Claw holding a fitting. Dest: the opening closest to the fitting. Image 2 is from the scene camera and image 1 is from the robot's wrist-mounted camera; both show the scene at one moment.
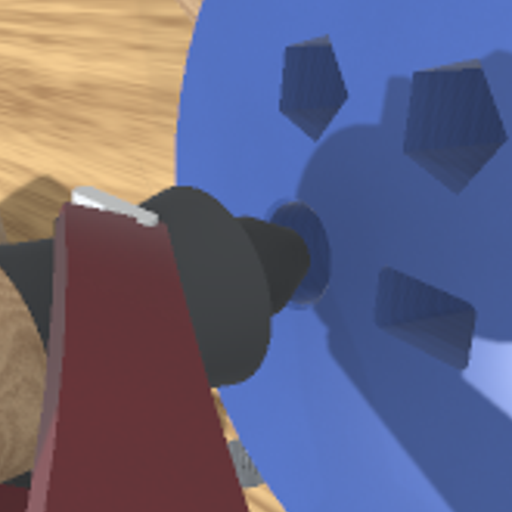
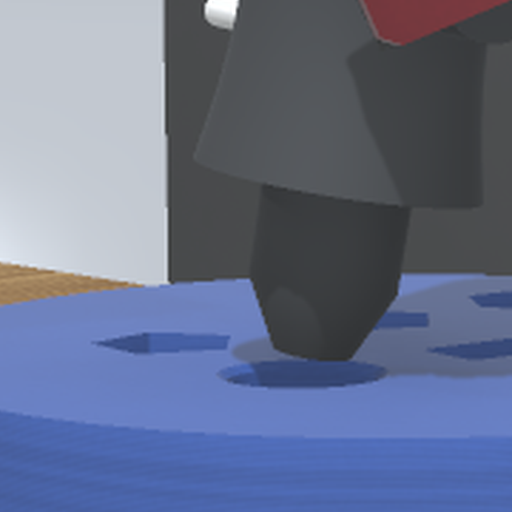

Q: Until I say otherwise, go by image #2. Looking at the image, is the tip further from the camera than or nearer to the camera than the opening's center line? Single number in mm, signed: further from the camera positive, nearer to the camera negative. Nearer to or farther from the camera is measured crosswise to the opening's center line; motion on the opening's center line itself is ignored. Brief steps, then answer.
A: Image #2: tip at (312, 352), opening at (303, 373)
Image #1: tip at (290, 253), opening at (292, 254)
Let g be the gap along the axis, d the offset away from image #2's camera, and s the offset to the right in image #2
s ≈ 1.0 mm
In image #2 it looks 2.3 mm out along the axis: 0.99 g + 0.17 d = 2.3
In image #1 it looks 0.3 mm out along the axis: 0.79 g - 0.52 d - 0.32 s = 0.3
Solving: g = 2.0 mm, d = 1.9 mm
Answer: 1.9
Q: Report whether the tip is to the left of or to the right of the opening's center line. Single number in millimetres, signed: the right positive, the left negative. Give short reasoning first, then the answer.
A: Tip at (312, 352), opening at (303, 373)
Gap along the axis ≈ 2.0 mm
Pushed straight in, it lands at (312, 370)
Its miss has a component of 9.0 px to the right
Scale that way ≈ 9.16 px/mm
Offset = 9.0 / 9.16 = 1.0 mm
Answer: 1.0
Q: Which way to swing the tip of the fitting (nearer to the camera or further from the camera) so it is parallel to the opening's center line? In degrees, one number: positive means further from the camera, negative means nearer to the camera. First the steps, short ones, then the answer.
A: If it were straight, the fitting would be seen about 81° from end-on
It's seen about 79° from end-on
Its back end leans 81 - 79 = 2° nearer to the camera, so its tip points further from the camera
Answer: -2
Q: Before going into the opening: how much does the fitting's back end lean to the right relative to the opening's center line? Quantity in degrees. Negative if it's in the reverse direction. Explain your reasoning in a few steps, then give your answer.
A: Tip at (312, 352)
30 mm back along its center line: (354, 81)
If it were straight, that would be at (309, 77)
The difference has a component of 44.9 px to the right
At about 9.3 px/mm, that's 44.9 / 9.3 = 4.8 mm
Its back end leans asin(4.8 / 30) = 9° that way, so its tip points to the left
Answer: 9
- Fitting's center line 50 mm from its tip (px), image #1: (29, 346)
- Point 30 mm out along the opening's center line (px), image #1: (136, 277)
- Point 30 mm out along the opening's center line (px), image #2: (300, 97)
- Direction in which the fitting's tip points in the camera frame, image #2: [-0.16, 0.97, 0.17]
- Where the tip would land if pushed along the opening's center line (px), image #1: (300, 252)
